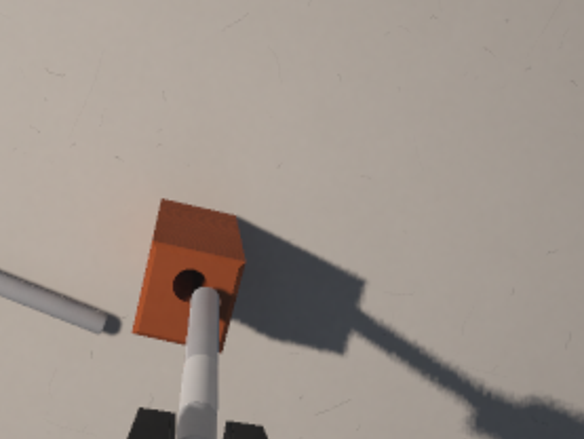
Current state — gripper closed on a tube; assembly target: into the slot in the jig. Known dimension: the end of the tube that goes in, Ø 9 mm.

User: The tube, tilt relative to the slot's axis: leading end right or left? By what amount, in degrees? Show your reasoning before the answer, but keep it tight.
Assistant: Leading end at (205, 299)
50 mm back along its center line: (200, 370)
If it were straight, that would be at (207, 357)
The difference has a component of 6.7 px left
At about 3.89 px/mm, that's 6.7 / 3.89 = 1.7 mm
Its tail end leans asin(1.7 / 50) = 2° that way, so its leading end points right
Answer: right, 2°
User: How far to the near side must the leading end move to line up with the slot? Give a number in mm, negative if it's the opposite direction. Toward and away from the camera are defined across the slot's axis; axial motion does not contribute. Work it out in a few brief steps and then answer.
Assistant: Leading end at (205, 299), slot at (190, 285)
Gap along the axis ≈ 3.7 mm
Pushed straight in, it lands at (205, 295)
Its miss has a component of 9.7 px to the far side
Scale that way ≈ 3.02 px/mm
Offset = 9.7 / 3.02 = 3.2 mm
Answer: 3.2
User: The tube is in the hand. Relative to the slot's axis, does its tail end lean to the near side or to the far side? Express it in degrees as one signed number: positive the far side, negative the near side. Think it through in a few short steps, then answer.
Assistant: If it were straight, the tube would be seen about 18° from end-on
It's seen about 22° from end-on
Its tail end leans 22 - 18 = 4° to the far side, so its leading end points to the near side
Answer: 4
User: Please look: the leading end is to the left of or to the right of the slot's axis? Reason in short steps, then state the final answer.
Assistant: Leading end at (205, 299), slot at (190, 285)
Gap along the axis ≈ 3.7 mm
Pushed straight in, it lands at (205, 295)
Its miss has a component of 15.3 px right
Scale that way ≈ 3.15 px/mm
Offset = 15.3 / 3.15 = 4.9 mm
Answer: right
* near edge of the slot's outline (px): (189, 269)
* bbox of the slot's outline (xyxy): [172, 269, 207, 302]
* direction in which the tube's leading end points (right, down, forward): [0.06, -0.36, 0.93]
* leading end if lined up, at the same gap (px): (190, 289)
